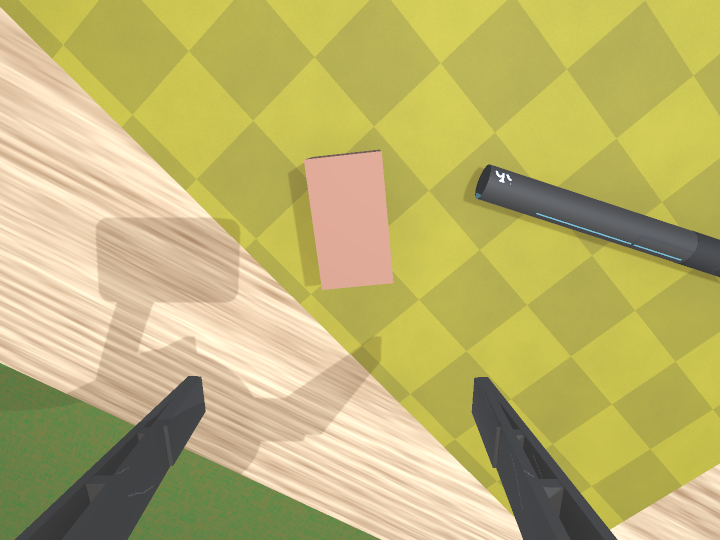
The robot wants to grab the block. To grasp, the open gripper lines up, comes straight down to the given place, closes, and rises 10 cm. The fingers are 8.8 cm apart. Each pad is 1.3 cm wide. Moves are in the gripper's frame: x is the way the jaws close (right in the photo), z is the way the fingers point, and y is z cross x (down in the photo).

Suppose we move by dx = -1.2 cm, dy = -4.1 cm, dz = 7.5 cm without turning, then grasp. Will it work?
Yes

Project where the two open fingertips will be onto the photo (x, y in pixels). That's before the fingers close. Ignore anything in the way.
(226, 226) and (415, 225)

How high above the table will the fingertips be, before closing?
0.9 cm

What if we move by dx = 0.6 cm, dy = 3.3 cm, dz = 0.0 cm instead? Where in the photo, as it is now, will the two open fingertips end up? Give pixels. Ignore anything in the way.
(230, 476) and (482, 478)

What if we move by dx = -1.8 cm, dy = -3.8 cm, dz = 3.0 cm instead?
(175, 257) and (412, 256)

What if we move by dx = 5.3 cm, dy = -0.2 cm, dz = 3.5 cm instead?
(365, 340) and (585, 340)

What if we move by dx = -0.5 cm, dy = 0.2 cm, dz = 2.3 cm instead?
(214, 365) and (446, 365)
